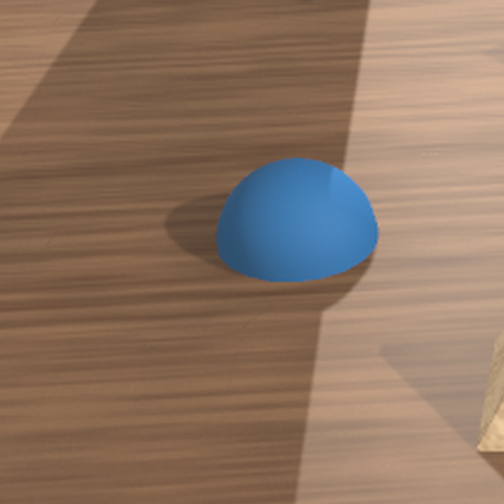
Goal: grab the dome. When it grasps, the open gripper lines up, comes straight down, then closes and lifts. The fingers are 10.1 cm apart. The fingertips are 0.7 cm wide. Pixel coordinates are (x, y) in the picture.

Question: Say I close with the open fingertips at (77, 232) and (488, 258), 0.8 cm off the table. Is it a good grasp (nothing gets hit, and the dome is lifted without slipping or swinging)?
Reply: No.
